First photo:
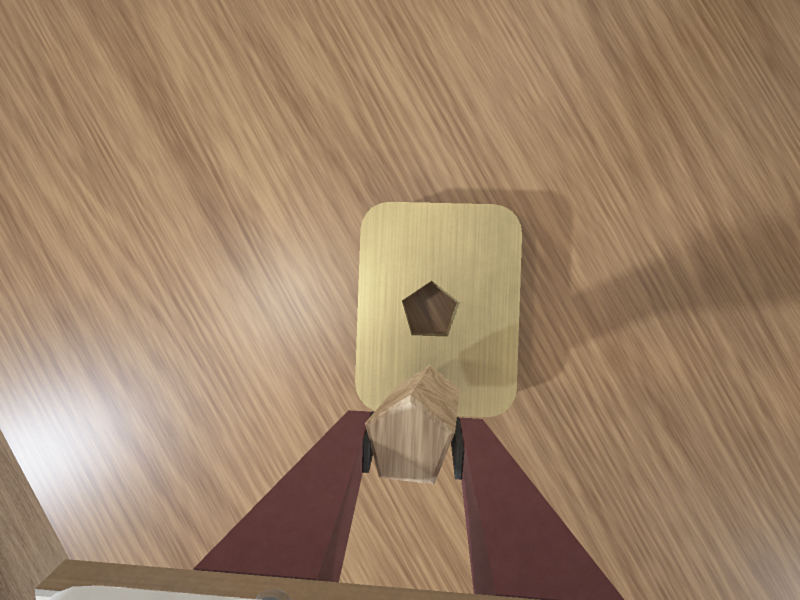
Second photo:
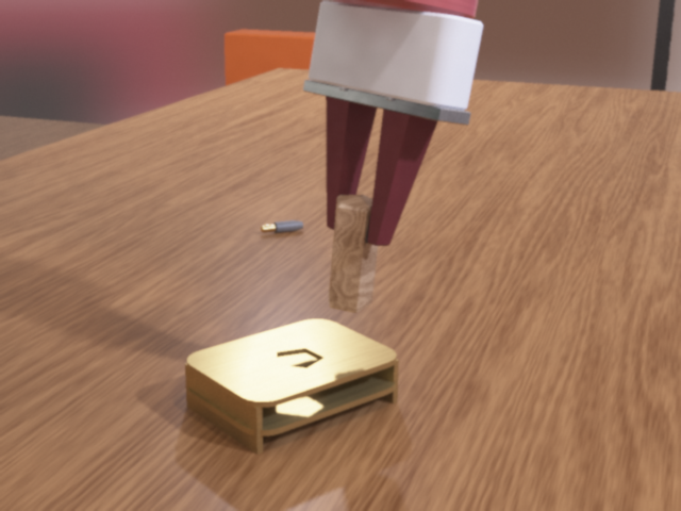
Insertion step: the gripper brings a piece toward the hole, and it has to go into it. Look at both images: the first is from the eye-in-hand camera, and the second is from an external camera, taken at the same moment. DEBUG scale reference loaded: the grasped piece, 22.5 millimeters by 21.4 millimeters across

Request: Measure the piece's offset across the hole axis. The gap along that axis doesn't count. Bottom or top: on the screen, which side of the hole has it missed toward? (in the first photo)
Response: bottom
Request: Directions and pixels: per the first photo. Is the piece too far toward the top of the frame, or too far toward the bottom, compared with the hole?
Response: Too far toward the bottom
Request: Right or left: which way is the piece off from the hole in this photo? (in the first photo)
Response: It's off to the left.
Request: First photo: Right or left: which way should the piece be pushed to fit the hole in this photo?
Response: It should be pushed to the right.
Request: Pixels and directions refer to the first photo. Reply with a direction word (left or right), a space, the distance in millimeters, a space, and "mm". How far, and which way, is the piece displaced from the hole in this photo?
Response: left 1.1 mm
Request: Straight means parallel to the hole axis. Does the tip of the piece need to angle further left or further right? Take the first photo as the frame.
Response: Further left
